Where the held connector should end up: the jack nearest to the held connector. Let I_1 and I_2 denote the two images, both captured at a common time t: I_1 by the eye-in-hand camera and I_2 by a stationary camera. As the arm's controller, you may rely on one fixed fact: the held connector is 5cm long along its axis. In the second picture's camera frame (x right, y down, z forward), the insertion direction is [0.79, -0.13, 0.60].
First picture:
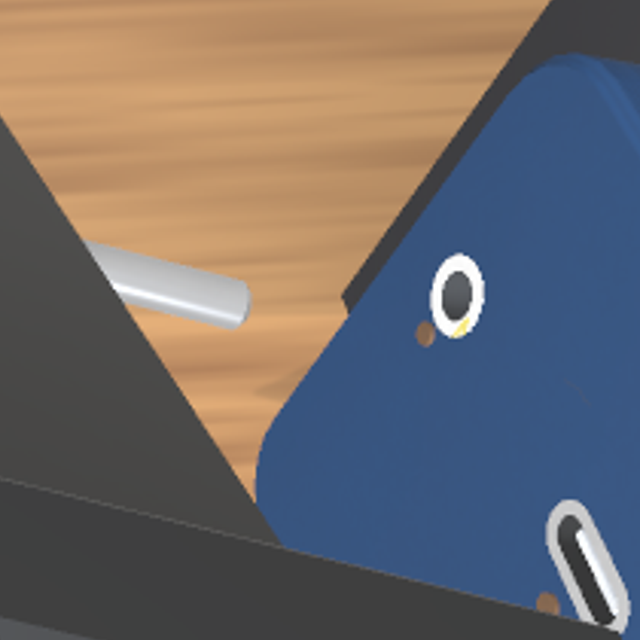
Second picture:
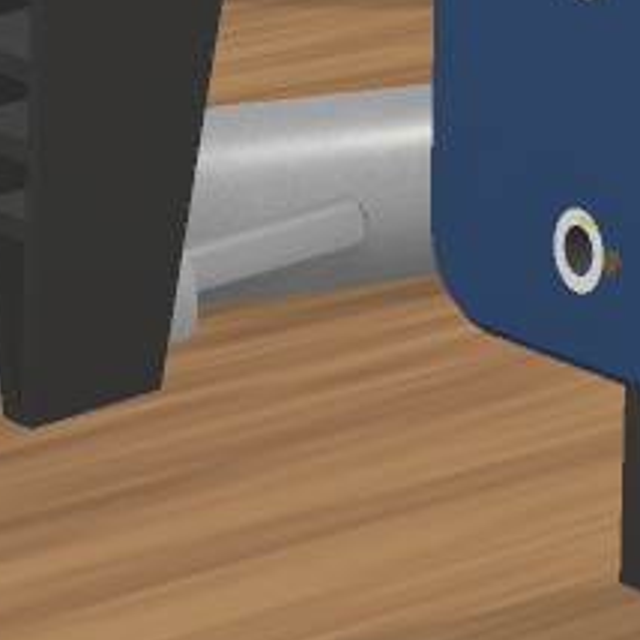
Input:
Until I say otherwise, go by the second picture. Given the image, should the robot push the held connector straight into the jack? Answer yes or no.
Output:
No. Tilt the held connector's back end 9° toward the top of the picture and 2° to the near side, pivoting on its leading end. Move the held connector 4.9 mm toward the bottom of the picture and 1.1 mm to the far side. Then guide it straight in.
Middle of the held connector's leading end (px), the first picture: x=244, y=307
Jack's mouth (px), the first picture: x=456, y=296
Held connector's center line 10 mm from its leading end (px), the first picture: x=124, y=276
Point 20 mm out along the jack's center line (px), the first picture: x=240, y=264
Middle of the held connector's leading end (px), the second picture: x=357, y=216
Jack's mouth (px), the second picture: x=578, y=250
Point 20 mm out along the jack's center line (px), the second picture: x=372, y=277
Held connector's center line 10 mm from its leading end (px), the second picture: x=250, y=248
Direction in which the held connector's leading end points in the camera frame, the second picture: [0.79, -0.27, 0.55]
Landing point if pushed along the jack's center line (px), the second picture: x=578, y=189
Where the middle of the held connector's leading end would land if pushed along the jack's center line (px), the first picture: x=480, y=340

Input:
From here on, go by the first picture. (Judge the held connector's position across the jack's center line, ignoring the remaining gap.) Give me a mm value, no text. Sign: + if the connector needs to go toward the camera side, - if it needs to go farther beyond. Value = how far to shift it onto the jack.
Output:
-3.7

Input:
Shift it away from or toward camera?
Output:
Away
